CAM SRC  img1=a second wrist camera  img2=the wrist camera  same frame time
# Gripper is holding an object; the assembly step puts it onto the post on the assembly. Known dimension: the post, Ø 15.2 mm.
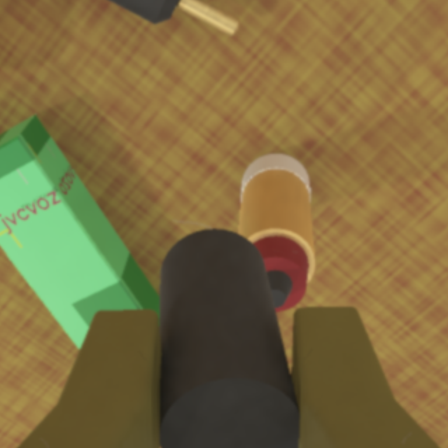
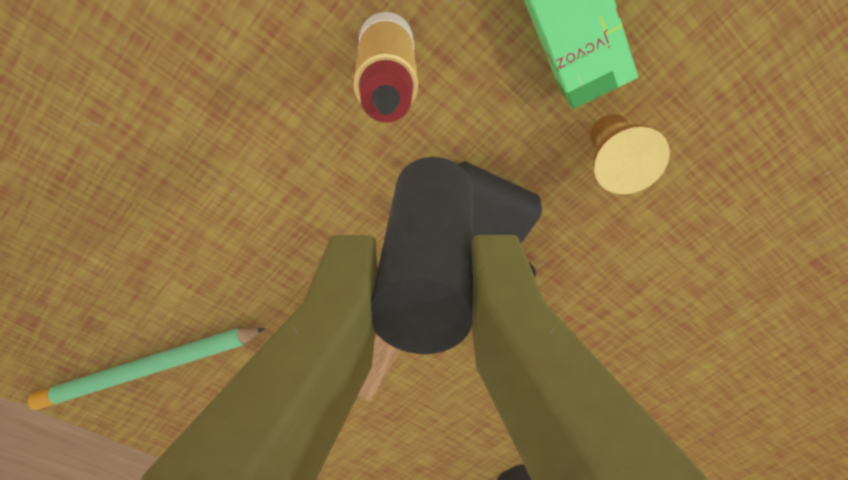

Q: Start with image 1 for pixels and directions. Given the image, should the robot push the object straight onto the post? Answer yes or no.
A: No. Tilt the object's tail end 7° to the left, pivoting on its leading end. Move the object 0.012 m to the right and 0.014 m away from the viewer. Then push it straight on.
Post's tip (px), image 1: [274, 299]
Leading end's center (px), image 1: [213, 276]
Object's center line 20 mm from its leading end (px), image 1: [220, 335]
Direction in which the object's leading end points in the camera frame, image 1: [-0.07, -0.52, 0.85]
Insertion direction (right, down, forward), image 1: [0.05, -0.54, 0.84]
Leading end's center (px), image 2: [434, 190]
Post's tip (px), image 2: [386, 106]
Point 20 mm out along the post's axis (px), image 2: [386, 140]
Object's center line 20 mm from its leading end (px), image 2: [429, 238]
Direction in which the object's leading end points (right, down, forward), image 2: [0.07, -0.59, 0.80]
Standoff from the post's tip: 0.017 m
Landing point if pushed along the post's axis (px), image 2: [429, 158]
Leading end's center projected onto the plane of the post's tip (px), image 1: [219, 233]

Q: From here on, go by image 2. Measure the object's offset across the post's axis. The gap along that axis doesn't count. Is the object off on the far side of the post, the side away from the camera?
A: Yes

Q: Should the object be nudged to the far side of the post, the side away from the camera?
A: No
